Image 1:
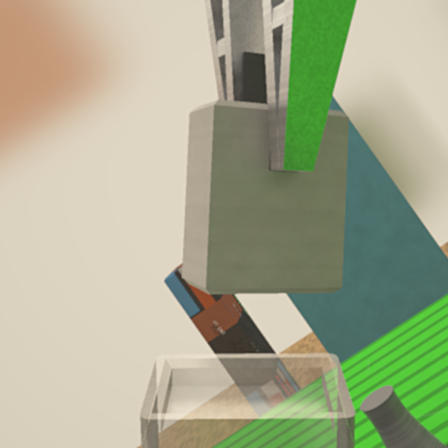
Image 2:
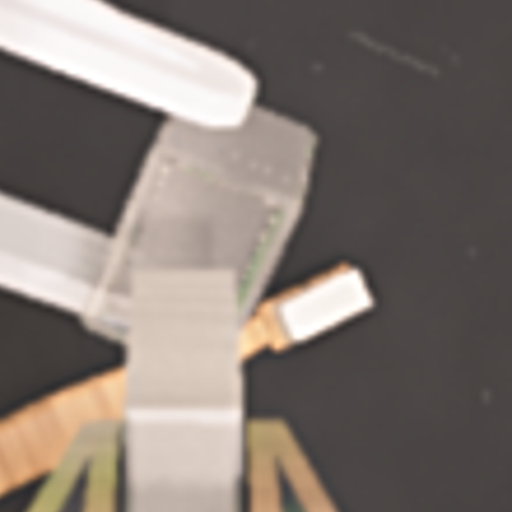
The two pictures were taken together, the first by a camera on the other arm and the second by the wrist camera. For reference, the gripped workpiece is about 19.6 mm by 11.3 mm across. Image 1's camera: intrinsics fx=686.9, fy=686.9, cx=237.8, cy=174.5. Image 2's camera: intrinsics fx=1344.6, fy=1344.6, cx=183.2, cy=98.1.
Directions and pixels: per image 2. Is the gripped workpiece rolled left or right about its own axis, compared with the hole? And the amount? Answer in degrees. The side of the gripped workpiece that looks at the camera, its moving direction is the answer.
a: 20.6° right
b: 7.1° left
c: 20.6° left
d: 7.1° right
c

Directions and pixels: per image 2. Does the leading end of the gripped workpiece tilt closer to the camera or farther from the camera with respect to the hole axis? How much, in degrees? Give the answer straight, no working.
closer, 4.0°

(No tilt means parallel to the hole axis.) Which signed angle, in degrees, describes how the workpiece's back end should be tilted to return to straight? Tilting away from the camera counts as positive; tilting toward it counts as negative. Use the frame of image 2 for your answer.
-4.0°

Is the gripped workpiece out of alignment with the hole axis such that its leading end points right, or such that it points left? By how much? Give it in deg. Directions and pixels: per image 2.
left, 10.8°

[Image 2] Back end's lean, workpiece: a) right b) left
a

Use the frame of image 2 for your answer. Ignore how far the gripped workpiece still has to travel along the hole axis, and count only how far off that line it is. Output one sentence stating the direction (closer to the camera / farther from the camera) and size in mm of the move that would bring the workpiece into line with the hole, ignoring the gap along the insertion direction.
Move it 2.2 mm closer to the camera.

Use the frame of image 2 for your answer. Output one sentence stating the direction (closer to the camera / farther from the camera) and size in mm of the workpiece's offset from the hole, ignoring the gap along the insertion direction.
The workpiece is 2.2 mm farther from the camera.
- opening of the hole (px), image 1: [247, 383]
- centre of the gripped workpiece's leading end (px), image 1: [260, 288]
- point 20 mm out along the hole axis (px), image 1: [245, 244]
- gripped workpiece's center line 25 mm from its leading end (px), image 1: [267, 110]
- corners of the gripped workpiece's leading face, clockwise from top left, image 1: [188, 283], [303, 283], [333, 292], [209, 294]
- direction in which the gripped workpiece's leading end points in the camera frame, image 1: [-0.04, 1.00, -0.02]
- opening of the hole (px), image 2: [187, 265]
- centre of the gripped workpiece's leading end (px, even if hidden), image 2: [183, 338]
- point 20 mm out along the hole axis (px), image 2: [158, 347]
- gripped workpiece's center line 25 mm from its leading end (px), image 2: [182, 493]
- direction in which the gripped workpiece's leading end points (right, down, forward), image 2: [0.00, -0.44, 0.90]
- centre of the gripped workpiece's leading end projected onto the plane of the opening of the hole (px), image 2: [200, 286]
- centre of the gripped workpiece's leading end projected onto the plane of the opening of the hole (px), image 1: [260, 374]

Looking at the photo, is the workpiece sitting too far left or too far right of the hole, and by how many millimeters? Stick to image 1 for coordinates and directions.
Too far right, 1.9 mm

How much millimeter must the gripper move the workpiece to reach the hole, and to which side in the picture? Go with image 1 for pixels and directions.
1.9 mm to the left
